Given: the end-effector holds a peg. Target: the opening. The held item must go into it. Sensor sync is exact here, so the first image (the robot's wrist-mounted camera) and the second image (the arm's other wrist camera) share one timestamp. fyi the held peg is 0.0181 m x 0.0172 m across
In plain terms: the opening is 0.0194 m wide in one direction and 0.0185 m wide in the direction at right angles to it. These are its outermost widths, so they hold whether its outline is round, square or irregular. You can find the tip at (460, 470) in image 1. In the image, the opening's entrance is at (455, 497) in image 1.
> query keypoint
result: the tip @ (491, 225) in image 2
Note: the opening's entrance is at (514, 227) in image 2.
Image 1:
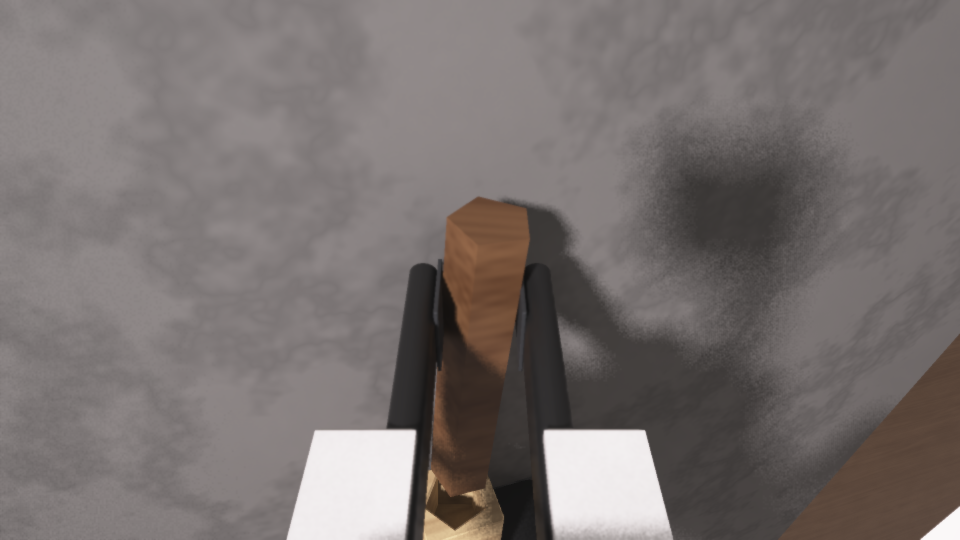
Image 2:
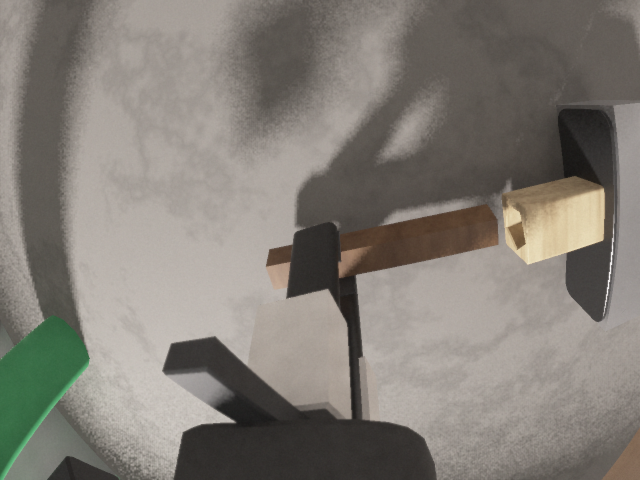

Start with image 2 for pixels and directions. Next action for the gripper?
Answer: Turn the peg 19° counterclockwise, as seen from its tail end. Move the peg 3.3 mm down in the image and 1.5 mm toward the camera. Then push it straight in.
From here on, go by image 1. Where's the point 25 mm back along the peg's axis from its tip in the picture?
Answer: (466, 423)
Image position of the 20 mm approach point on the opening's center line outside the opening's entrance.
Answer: (456, 462)
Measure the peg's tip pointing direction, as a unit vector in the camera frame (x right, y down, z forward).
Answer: [-0.09, 0.77, 0.63]
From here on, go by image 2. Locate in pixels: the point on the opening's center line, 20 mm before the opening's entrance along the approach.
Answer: (473, 238)
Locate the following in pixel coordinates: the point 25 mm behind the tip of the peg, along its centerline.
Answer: (436, 237)
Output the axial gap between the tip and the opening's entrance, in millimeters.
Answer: 10.2
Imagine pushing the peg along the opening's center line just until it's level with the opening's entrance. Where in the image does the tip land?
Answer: (511, 220)
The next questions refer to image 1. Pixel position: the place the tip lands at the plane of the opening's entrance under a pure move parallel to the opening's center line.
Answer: (460, 487)
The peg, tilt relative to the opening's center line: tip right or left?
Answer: Left
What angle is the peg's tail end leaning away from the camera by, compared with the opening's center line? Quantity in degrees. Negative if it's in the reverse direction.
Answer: 0
